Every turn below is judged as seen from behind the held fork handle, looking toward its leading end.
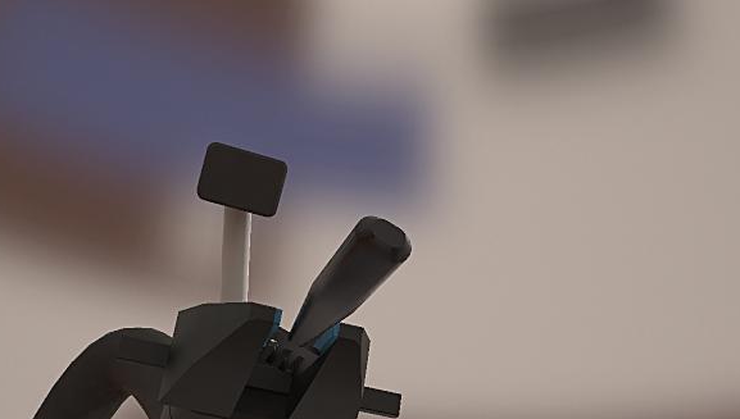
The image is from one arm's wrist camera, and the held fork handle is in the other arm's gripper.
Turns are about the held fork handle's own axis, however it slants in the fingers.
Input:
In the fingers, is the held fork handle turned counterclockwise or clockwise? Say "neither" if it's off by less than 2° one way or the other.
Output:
Counterclockwise

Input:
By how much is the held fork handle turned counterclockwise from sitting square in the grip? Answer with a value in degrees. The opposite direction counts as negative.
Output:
+19.0
